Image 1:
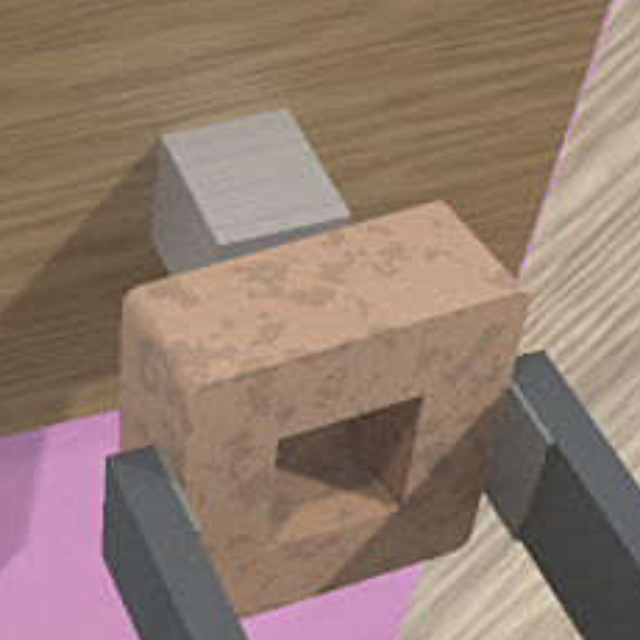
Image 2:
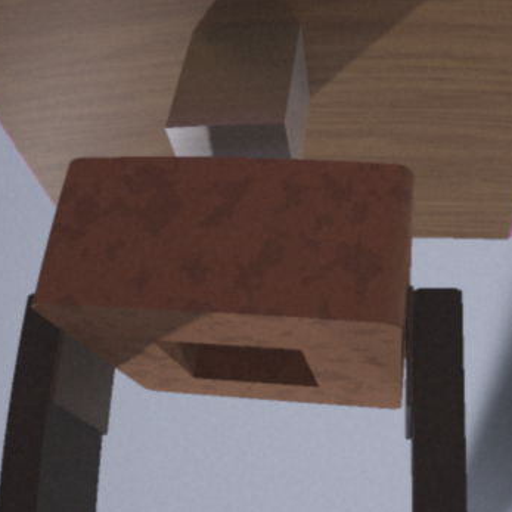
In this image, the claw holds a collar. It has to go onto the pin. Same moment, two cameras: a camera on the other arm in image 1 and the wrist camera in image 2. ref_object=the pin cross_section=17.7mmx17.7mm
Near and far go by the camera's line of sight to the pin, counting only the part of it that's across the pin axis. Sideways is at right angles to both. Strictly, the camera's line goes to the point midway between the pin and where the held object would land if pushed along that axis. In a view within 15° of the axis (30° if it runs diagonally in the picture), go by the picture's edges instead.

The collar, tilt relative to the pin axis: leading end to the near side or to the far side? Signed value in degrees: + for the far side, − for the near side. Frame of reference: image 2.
-7

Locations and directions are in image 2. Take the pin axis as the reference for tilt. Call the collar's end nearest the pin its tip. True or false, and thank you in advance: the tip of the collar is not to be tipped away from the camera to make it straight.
False

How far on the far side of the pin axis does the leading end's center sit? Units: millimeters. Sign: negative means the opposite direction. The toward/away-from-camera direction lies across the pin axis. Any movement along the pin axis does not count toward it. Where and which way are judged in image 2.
-3

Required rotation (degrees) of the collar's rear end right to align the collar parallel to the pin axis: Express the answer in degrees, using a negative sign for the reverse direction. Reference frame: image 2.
+2

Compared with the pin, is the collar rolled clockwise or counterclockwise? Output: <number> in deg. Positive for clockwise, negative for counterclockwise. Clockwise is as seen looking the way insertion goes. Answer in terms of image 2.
0
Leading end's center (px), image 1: [272, 380]
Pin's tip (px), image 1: [276, 282]
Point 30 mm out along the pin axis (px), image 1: [369, 452]
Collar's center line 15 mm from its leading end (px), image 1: [328, 456]
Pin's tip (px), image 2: [234, 162]
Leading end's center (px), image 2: [260, 235]
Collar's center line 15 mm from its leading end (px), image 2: [244, 338]
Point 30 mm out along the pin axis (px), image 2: [207, 344]
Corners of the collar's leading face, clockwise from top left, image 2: [64, 156], [415, 164], [410, 298], [165, 284]
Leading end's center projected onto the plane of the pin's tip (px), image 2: [271, 155]
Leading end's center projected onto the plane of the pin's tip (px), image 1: [231, 301]
